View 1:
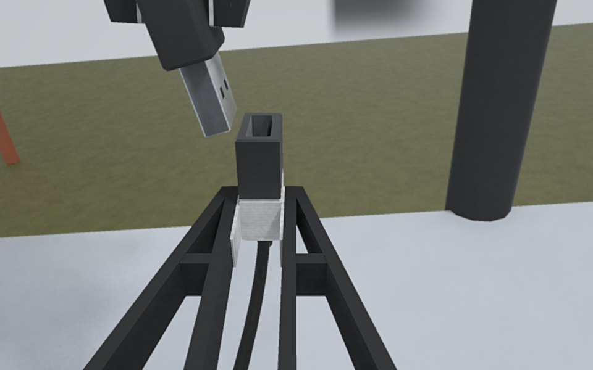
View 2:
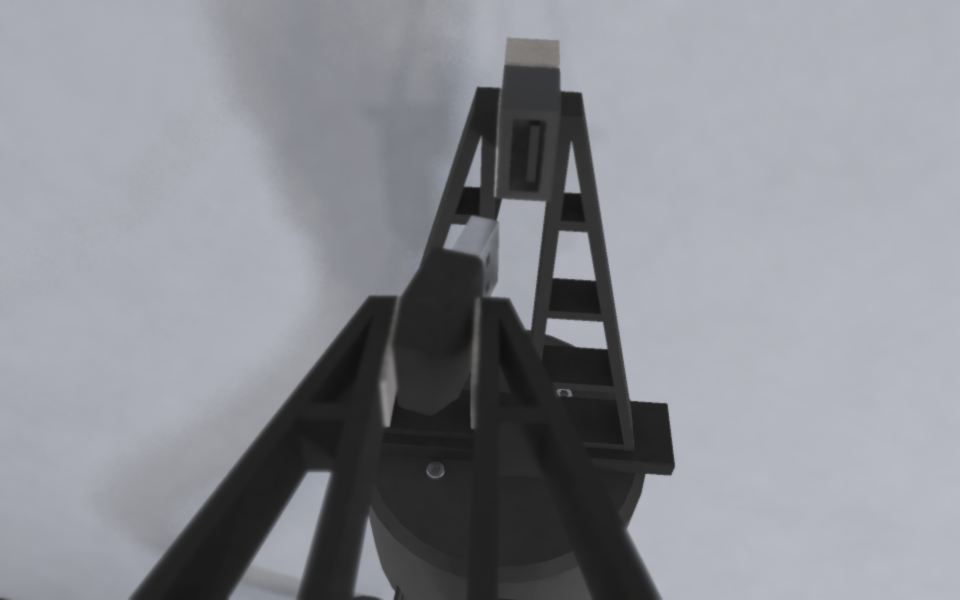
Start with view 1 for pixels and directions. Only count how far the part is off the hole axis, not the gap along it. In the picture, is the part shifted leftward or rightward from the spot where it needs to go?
It's shifted leftward.

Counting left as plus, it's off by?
7.1 mm

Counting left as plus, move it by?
-7.1 mm

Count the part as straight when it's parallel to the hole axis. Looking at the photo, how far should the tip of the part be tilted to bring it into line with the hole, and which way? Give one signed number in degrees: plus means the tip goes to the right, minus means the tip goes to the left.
-14.6°

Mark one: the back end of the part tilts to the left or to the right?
left

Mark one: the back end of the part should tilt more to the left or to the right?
right

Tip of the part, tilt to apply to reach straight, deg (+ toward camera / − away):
-2.9°

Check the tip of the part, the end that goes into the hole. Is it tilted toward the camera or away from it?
Toward the camera

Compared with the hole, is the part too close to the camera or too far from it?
Too close
